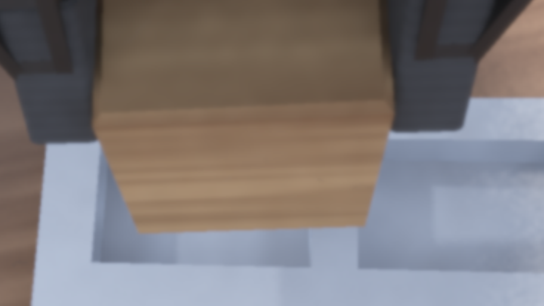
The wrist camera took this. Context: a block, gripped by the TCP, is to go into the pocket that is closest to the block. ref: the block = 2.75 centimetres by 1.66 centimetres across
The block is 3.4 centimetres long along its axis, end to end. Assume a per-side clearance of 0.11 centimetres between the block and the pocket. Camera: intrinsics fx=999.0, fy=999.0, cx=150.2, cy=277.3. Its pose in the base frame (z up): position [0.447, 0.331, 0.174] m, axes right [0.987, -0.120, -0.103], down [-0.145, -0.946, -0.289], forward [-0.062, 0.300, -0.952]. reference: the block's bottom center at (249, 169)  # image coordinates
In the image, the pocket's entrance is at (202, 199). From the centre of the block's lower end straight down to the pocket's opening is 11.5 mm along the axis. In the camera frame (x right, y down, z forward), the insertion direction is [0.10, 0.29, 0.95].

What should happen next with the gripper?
Twist the block 2.8 degrees clockwise, as seen from its rear end. Shift the block 6.4 mm left and 1.0 mm away from the camera. Then slide it straight in.

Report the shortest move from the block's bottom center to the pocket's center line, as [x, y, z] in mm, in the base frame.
[-6.3, 1.4, 0.0]

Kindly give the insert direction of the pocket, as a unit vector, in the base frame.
[0.00, 0.00, -1.00]

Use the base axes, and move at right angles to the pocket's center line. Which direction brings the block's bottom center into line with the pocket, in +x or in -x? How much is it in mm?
-x, 6.3 mm

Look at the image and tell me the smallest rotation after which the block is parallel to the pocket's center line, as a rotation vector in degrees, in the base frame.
[-1, 1, 0]
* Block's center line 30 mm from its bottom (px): (240, 54)
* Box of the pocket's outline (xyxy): [91, 136, 312, 267]
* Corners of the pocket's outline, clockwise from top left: (100, 136), (312, 138), (311, 267), (91, 262)
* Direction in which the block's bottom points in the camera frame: [0.12, 0.27, 0.96]
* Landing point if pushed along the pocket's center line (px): (250, 202)
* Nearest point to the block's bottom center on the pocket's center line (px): (197, 166)
